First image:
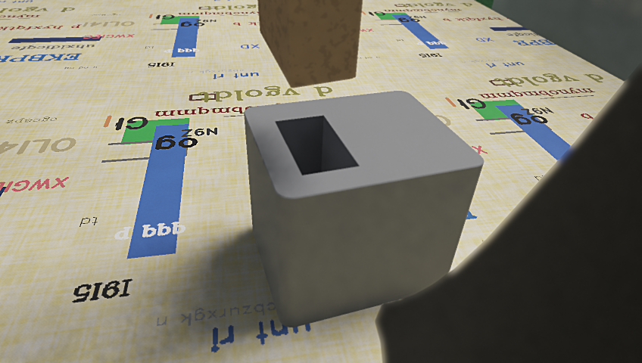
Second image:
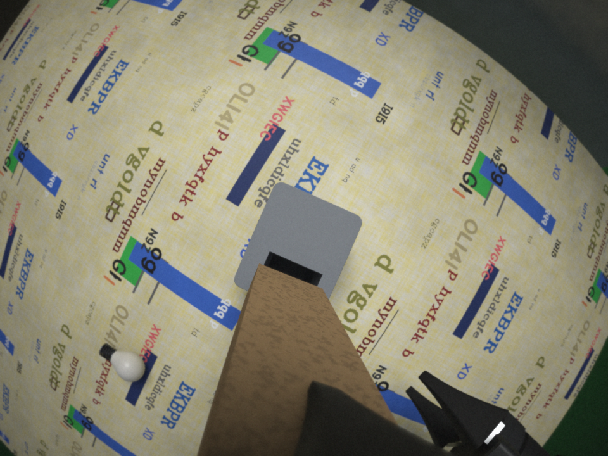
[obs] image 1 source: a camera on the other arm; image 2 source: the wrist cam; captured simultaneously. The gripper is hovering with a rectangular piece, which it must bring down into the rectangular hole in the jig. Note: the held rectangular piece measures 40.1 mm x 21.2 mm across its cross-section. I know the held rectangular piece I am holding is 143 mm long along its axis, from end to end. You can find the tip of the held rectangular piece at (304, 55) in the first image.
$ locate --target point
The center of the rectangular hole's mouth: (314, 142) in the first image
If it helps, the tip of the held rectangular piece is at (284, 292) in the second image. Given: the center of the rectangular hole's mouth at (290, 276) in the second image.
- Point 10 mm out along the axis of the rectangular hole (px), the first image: (314, 119)
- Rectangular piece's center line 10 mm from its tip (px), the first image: (304, 27)
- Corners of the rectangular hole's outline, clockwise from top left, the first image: (274, 121), (323, 115), (359, 166), (302, 175)
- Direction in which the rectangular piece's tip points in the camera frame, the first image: [-0.02, 0.73, 0.69]
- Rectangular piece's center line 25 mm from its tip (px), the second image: (285, 305)
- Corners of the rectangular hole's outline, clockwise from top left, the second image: (269, 251), (322, 274), (310, 302), (257, 279)
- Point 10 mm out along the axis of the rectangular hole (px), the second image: (289, 279)
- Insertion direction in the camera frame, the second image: [0.00, 0.00, 1.00]
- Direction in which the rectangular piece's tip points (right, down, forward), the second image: [-0.08, -0.09, 0.99]
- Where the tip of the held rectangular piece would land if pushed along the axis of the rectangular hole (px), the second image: (287, 282)
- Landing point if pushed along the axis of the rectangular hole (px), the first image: (302, 143)
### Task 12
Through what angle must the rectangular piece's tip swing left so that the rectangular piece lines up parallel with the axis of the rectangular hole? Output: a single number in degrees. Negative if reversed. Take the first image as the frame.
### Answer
0.8
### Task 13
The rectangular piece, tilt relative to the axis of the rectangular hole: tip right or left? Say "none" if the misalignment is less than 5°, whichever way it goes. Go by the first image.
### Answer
none
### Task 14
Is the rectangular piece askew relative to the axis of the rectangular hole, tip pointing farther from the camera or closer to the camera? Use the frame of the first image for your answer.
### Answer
Farther
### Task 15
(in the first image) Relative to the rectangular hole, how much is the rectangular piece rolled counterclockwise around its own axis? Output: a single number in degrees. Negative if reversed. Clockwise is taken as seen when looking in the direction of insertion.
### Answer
0.9
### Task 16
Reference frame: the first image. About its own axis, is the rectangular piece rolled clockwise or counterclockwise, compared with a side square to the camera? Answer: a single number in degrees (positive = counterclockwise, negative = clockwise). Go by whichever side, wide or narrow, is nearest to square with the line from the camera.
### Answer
17.4
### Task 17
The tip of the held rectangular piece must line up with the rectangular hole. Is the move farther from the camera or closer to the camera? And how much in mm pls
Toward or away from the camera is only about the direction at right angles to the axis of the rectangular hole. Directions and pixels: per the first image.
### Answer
1.0 mm farther
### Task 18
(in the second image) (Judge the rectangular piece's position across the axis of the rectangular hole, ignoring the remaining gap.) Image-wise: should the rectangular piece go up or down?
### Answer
Up
